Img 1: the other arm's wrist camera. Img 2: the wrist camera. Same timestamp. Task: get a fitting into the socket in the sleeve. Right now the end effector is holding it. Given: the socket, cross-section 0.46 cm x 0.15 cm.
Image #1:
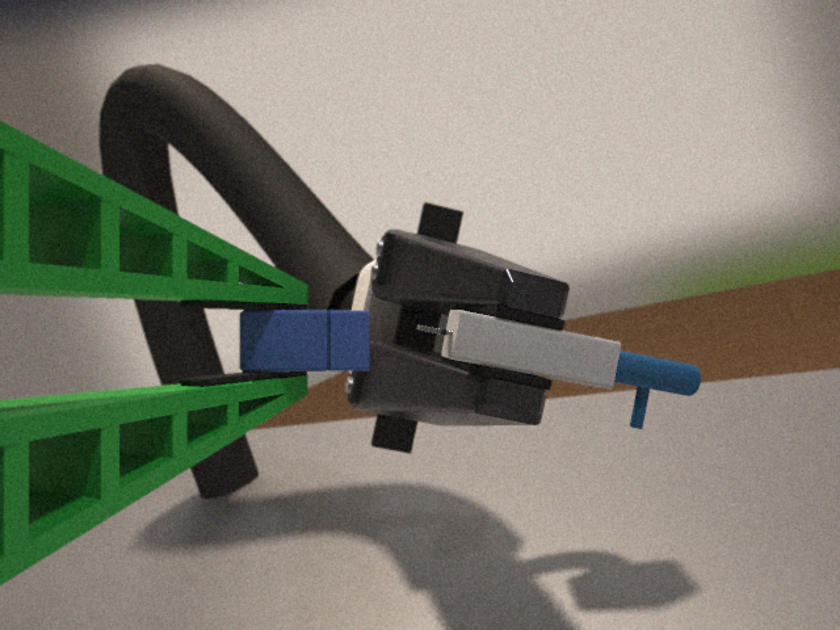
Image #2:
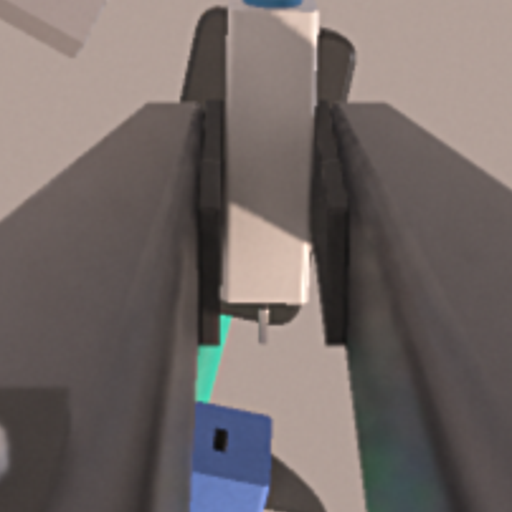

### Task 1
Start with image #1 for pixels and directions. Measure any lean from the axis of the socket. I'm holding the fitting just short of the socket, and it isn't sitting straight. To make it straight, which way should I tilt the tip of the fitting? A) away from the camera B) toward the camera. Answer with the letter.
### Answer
B

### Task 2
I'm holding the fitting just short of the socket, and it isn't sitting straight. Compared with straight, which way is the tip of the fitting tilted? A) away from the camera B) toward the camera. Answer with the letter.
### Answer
A

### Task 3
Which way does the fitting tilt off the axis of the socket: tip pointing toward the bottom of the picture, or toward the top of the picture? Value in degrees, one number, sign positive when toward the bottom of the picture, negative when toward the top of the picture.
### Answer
-11

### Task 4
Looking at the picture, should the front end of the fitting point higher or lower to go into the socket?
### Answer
lower

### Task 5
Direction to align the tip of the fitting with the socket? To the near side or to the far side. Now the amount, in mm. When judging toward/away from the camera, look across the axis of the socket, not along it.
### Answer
far side, 8 mm

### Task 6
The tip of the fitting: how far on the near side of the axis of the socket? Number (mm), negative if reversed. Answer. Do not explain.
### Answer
8

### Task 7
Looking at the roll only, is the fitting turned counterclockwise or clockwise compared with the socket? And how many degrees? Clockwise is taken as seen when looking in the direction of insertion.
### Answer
Hard to tell from this view: probably between 16 degrees clockwise and 13 degrees counterclockwise. I'd look again from closer, or from another side.

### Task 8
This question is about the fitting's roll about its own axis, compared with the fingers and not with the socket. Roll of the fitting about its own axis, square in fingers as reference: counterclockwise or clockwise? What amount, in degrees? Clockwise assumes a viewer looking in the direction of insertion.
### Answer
Can't tell exactly from this view: somewhere between 22 degrees clockwise and 8 degrees counterclockwise. A closer look or another angle would help.
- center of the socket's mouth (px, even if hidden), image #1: (363, 339)
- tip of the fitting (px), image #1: (418, 327)
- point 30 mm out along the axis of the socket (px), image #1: (503, 338)
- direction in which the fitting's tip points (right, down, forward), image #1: [-0.97, -0.19, -0.15]
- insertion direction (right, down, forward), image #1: [-0.97, 0.00, -0.24]
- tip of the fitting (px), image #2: (262, 337)
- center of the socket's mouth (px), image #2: (220, 440)
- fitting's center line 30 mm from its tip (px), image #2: (269, 81)
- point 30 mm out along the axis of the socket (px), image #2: (279, 197)
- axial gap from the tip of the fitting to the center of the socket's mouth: 9 mm
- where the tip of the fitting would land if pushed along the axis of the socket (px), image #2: (245, 408)
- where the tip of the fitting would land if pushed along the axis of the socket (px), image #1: (370, 327)

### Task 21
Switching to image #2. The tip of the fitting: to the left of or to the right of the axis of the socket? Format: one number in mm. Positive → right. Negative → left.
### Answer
2

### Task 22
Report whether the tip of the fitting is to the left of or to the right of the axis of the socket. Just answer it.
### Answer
right
